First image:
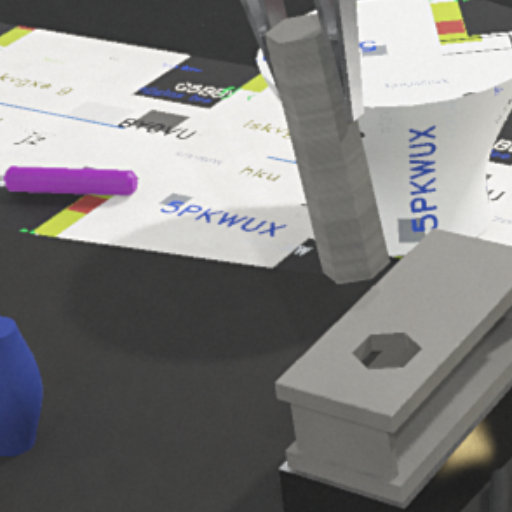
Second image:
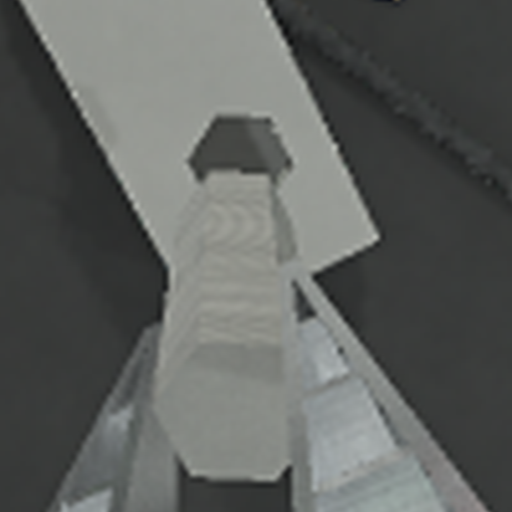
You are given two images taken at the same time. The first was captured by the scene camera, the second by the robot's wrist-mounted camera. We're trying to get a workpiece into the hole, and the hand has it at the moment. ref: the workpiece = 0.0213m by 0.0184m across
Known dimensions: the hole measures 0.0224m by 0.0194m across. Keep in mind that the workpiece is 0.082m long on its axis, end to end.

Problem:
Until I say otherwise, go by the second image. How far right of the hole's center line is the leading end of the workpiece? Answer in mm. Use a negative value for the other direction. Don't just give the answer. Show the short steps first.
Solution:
Tip at [235, 221], hole at [240, 163]
Gap along the axis ≈ 31.4 mm
Pushed straight in, it lands at [218, 185]
Its miss has a component of 21.8 px left
Scale that way ≈ 4.8 px/mm
Offset = 21.8 / 4.8 = 4.5 mm
=> -4.5
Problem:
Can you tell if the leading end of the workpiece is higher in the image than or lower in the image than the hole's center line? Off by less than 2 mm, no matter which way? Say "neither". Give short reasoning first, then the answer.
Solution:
Tip at [235, 221], hole at [240, 163]
Gap along the axis ≈ 31.4 mm
Pushed straight in, it lands at [218, 185]
Its miss has a component of 21.6 px down in the image
Scale that way ≈ 4.76 px/mm
Offset = 21.6 / 4.76 = 4.5 mm
=> Lower
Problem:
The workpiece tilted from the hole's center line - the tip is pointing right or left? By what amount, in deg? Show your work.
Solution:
Tip at [235, 221]
50 mm back along its center line: [236, 319]
If it were straight, that would be at [272, 303]
The difference has a component of 34.9 px left
At about 6.77 px/mm, that's 34.9 / 6.77 = 5.2 mm
Its tail end leans asin(5.2 / 50) = 6° that way, so its tip points right
=> 6° right
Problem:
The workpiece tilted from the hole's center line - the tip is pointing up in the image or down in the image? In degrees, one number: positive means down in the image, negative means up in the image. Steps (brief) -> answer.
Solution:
Tip at [235, 221]
50 mm back along its center line: [236, 319]
If it were straight, that would be at [272, 303]
The difference has a component of 16.5 px down in the image
At about 6.49 px/mm, that's 16.5 / 6.49 = 2.5 mm
Its tail end leans asin(2.5 / 50) = 3° that way, so its tip points up in the image
=> -3
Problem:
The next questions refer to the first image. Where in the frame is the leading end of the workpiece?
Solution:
[356, 266]
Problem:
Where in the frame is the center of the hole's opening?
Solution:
[386, 350]
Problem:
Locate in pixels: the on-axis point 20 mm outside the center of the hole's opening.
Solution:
[380, 298]
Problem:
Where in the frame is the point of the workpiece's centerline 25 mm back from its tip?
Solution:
[339, 196]
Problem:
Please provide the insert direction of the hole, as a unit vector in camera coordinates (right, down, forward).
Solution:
[0.14, 0.86, 0.50]
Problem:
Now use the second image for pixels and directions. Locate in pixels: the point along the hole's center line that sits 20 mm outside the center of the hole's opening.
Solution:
[252, 183]
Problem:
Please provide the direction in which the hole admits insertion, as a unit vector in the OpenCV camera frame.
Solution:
[-0.10, -0.32, 0.94]
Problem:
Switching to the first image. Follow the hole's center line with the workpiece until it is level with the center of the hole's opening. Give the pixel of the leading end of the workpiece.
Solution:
[367, 349]
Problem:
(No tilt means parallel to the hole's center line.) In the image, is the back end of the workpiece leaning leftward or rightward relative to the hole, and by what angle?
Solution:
Leftward, 5°
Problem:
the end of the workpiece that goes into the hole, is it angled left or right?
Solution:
right
